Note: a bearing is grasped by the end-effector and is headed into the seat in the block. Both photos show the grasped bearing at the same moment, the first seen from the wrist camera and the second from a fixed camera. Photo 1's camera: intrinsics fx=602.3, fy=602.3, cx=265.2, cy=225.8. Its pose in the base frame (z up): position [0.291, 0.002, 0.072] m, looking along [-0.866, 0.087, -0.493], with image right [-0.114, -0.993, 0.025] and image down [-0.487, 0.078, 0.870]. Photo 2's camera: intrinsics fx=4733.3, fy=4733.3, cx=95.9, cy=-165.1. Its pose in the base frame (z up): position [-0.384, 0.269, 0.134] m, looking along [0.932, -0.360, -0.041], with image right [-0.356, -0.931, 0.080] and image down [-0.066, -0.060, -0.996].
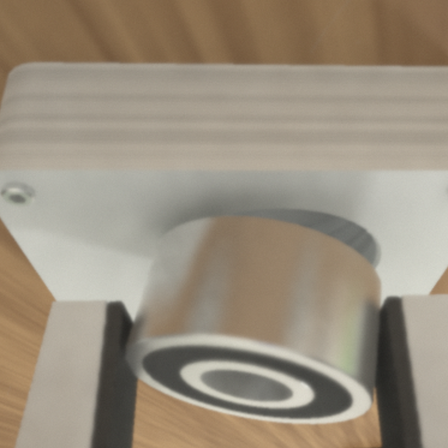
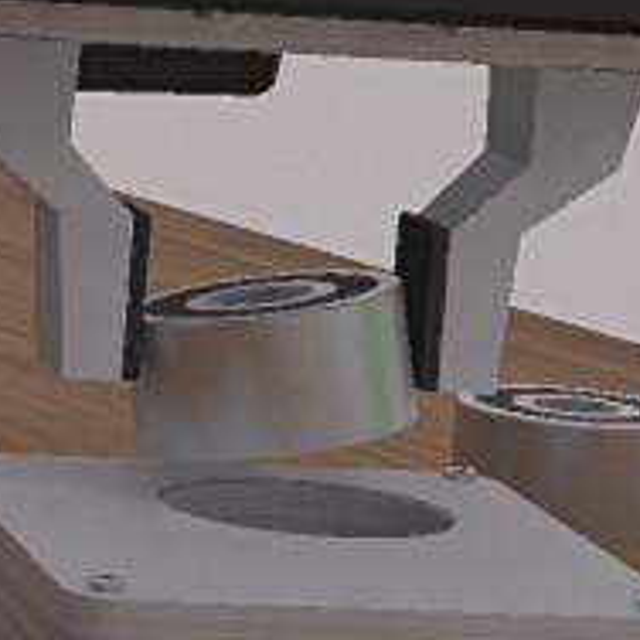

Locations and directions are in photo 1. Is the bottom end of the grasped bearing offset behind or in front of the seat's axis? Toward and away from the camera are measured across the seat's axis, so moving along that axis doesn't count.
In front

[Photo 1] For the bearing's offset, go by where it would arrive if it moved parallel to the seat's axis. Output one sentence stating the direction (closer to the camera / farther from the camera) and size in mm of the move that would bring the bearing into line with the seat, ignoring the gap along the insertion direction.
Move it 11 mm farther from the camera.

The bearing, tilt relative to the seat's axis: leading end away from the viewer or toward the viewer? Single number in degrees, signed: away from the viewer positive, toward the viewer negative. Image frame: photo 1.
2

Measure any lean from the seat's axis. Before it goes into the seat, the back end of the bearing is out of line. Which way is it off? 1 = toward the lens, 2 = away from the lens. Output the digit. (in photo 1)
1

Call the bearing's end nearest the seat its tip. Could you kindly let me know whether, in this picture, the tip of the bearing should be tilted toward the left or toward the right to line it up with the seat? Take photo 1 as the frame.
The tip should be tilted toward the left.

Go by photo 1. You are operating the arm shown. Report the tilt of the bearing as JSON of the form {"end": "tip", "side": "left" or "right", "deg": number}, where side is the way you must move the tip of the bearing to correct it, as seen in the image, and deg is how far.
{"end": "tip", "side": "left", "deg": 11}
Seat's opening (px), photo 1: (274, 263)
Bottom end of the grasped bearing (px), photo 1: (266, 279)
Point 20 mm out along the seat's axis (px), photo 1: (278, 366)
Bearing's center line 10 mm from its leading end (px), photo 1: (256, 334)
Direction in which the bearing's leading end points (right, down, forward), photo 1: [0.17, -0.84, 0.52]
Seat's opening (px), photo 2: (307, 507)
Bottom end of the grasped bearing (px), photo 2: (276, 430)
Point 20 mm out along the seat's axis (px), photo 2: (319, 358)
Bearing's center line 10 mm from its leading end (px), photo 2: (268, 357)
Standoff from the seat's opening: 8 mm
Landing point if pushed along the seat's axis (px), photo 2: (272, 490)
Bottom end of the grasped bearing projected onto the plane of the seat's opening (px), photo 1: (265, 236)
